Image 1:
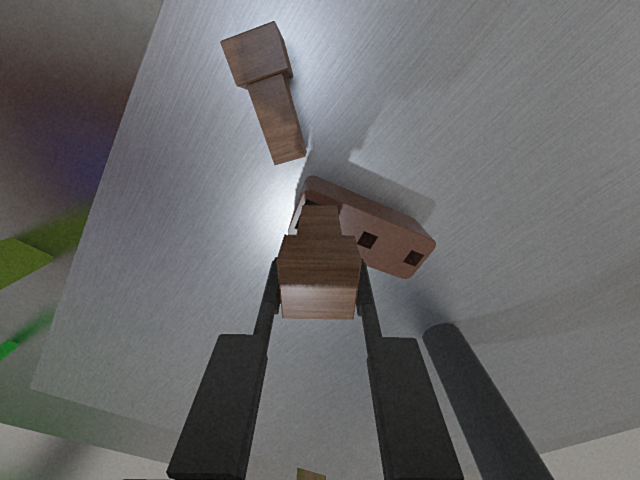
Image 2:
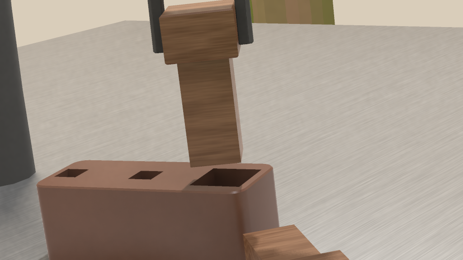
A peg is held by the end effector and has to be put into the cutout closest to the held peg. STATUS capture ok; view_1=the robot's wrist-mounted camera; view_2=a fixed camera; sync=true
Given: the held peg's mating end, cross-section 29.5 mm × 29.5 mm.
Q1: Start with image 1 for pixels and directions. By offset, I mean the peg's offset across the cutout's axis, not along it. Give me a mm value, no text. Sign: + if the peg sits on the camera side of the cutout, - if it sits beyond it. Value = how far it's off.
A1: 6.0
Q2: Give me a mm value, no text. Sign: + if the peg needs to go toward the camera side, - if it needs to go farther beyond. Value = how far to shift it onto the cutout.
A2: -6.0
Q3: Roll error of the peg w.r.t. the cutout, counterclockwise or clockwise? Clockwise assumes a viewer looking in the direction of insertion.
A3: Counterclockwise
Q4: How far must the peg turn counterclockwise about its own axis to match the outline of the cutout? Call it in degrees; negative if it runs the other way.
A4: -22
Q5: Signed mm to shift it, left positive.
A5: 2.9 mm
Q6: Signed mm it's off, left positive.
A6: -2.9 mm
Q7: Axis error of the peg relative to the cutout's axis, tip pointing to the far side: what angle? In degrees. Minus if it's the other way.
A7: 0
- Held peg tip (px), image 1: [319, 221]
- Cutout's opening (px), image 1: [316, 220]
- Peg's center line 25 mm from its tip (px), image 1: [319, 234]
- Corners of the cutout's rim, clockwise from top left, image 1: [306, 198], [339, 212], [324, 240], [294, 228]
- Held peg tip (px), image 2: [217, 157]
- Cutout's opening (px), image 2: [225, 177]
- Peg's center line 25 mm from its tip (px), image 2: [212, 117]
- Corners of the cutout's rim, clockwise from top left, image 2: [189, 185], [213, 168], [261, 169], [239, 186]
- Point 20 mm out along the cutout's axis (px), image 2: [221, 145]
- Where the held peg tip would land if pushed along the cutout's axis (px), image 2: [220, 180]
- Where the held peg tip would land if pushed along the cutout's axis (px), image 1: [319, 214]
